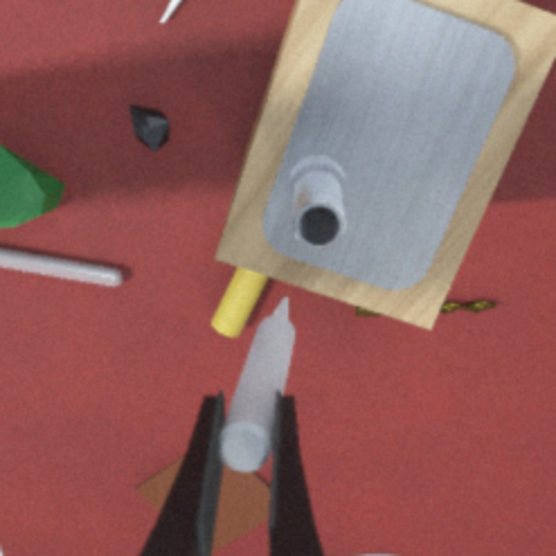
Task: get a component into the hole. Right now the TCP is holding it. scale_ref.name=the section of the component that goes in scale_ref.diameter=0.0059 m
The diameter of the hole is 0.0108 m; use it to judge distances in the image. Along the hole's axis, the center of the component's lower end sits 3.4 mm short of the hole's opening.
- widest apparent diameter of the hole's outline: 41 px
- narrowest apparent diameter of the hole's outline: 39 px
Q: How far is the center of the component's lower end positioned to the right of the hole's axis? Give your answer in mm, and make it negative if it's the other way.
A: -8.6
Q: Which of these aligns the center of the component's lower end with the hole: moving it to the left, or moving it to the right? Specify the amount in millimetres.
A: 8.6 mm right
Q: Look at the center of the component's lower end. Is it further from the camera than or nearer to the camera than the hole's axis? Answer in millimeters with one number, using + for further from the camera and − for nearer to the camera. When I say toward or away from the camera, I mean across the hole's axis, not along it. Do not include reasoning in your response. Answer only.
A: 19.2
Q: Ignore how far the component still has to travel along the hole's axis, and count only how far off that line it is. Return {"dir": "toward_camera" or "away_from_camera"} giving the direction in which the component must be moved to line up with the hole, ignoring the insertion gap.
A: {"dir": "toward_camera"}
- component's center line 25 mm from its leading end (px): (277, 327)
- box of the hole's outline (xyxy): [298, 206, 339, 245]
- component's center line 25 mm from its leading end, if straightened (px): (283, 340)
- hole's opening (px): (319, 226)
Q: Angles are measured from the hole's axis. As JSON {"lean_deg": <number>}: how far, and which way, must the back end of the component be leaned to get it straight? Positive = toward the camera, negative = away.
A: {"lean_deg": -7.9}
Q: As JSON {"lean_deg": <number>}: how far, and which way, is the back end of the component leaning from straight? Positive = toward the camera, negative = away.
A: {"lean_deg": 7.9}
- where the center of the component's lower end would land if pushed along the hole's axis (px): (285, 294)
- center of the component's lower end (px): (285, 299)
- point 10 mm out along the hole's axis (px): (319, 238)
